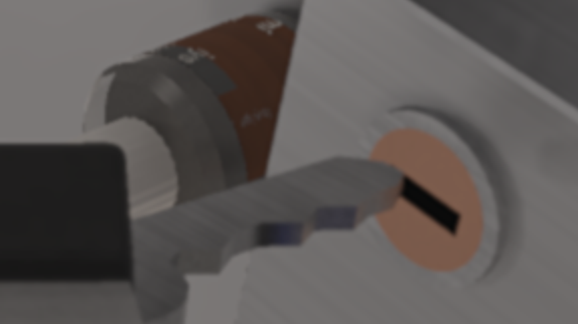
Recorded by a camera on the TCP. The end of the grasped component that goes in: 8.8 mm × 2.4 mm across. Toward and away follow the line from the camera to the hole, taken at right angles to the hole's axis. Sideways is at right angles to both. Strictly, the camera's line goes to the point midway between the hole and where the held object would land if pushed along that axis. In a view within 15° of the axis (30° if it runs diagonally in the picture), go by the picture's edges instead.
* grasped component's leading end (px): (391, 177)
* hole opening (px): (423, 200)
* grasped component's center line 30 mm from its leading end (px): (163, 252)
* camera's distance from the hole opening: 21.0 cm
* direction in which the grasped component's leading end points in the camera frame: [0.74, -0.15, 0.65]
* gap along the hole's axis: 0.7 cm
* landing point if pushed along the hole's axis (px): (439, 154)
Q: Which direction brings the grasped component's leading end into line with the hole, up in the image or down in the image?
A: down
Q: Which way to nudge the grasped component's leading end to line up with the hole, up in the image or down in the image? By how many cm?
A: down, 0.3 cm
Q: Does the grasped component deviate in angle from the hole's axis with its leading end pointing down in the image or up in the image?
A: down
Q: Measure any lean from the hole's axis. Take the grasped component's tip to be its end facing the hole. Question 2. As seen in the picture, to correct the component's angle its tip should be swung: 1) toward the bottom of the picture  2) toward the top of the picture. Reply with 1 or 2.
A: 2
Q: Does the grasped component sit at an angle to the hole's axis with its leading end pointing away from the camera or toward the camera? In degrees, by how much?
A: away, 6 deg
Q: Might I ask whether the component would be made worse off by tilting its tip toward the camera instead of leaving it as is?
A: No
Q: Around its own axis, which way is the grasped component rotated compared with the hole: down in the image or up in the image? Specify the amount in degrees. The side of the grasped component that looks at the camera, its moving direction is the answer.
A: up, 11 deg
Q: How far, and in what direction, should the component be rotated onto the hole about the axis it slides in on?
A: 11 degrees clockwise
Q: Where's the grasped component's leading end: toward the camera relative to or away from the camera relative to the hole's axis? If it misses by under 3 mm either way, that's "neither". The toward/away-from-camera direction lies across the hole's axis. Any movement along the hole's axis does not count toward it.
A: toward
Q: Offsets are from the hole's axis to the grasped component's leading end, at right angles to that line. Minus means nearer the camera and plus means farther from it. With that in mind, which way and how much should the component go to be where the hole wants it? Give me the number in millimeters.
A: +5 mm
